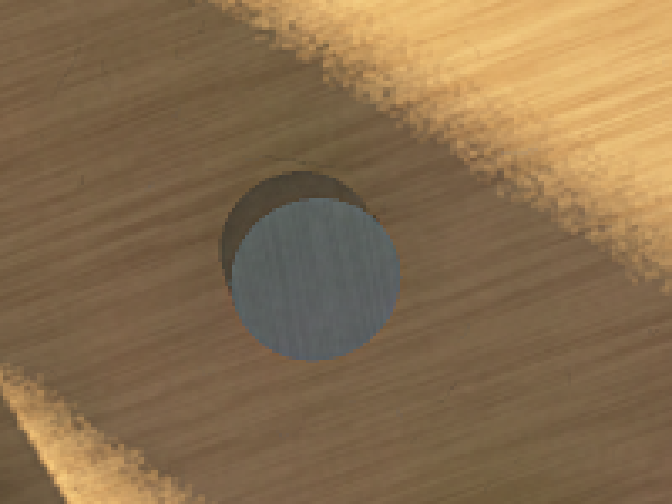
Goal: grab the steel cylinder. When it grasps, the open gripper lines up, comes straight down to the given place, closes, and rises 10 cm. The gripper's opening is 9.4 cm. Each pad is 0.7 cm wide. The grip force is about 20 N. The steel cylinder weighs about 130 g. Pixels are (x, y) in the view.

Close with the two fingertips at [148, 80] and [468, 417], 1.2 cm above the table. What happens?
It's held firmly, and lifts cleanly.
